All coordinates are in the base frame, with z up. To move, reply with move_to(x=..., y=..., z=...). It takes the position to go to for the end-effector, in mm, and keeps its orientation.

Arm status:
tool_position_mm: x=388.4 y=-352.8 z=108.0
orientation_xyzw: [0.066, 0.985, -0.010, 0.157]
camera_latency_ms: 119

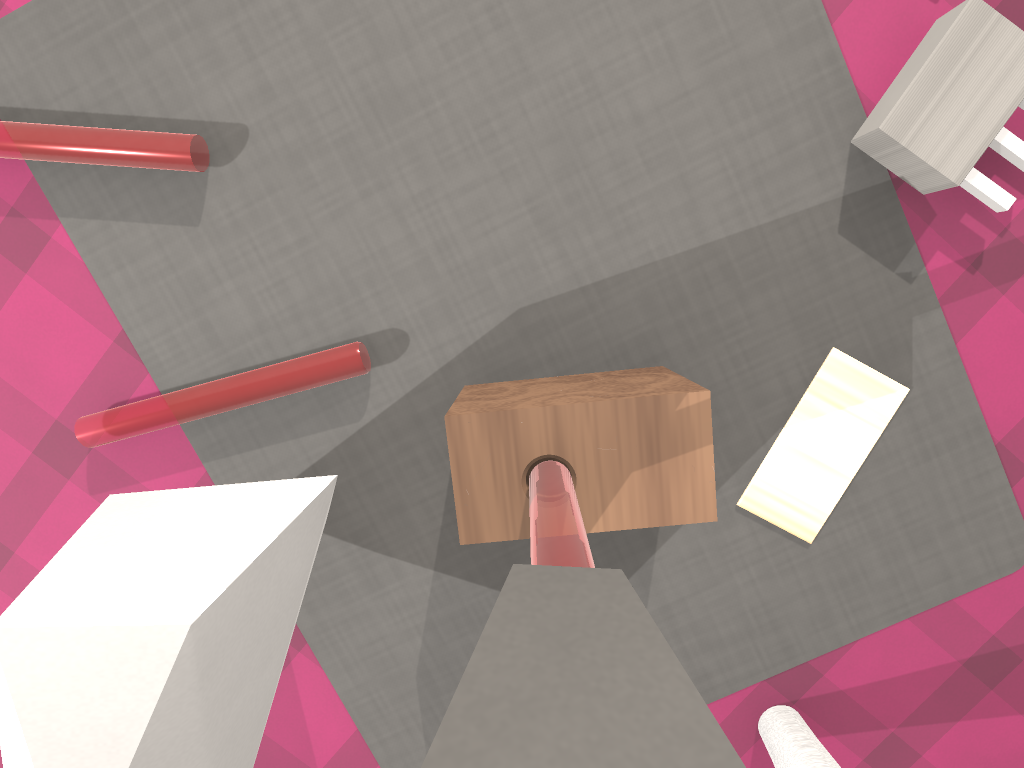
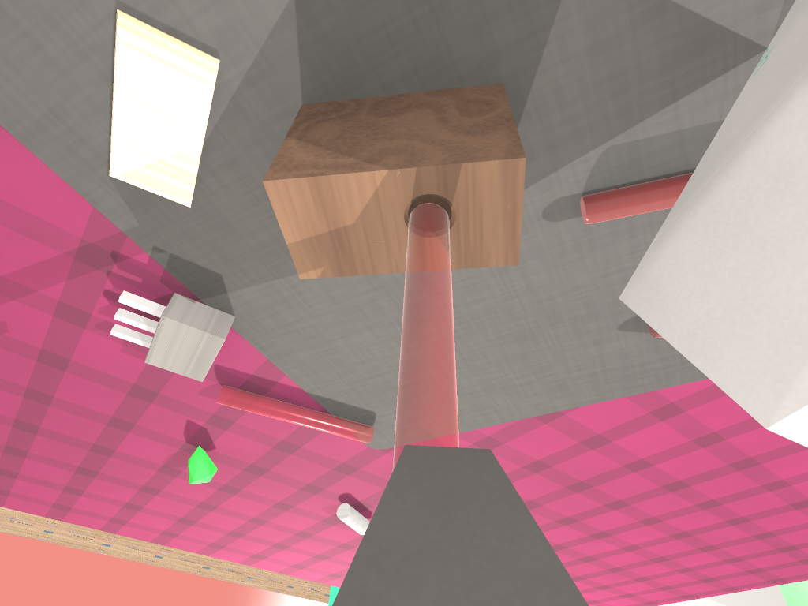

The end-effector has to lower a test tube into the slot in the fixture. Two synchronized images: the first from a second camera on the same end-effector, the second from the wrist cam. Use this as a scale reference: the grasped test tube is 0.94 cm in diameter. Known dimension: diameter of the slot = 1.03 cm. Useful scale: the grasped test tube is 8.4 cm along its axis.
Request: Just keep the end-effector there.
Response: move_to(x=388.4, y=-352.8, z=108.0)
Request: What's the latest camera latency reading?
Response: 119 ms
